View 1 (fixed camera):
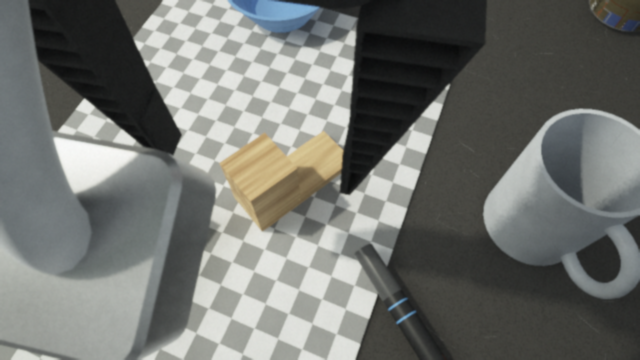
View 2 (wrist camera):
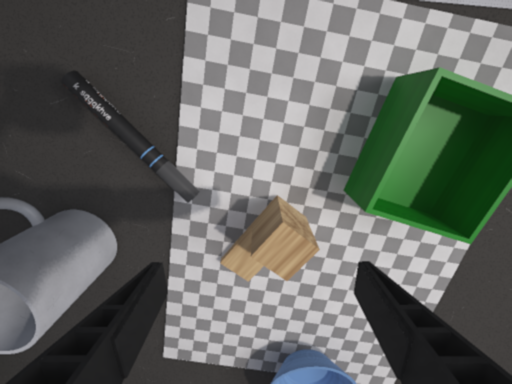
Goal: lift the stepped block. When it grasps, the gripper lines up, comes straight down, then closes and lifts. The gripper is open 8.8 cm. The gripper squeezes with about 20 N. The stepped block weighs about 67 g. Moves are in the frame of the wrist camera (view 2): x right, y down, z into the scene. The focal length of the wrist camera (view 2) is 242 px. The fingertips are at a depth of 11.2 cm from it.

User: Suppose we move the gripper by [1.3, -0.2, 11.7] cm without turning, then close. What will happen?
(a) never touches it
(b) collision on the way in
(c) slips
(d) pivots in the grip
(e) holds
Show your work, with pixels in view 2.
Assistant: Open fingertips: [225, 232] and [318, 232]
Their height above the table: 2.2 cm
Way in: clear.
The fingers overlap it by 3.8 cm from their tips.
Width at the pads: 5.4 cm
Once gripped, the pads press on it head-on.
Weight: about 67 g
Center of mass: [275, 238], 0.6 cm horizontally from the middle of where it's gripped
The pads can hold that.
Answer: e

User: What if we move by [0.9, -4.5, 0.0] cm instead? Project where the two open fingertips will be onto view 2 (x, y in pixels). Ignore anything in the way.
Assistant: [184, 182] and [373, 181]

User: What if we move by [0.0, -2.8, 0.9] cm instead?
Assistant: [172, 215] and [348, 214]
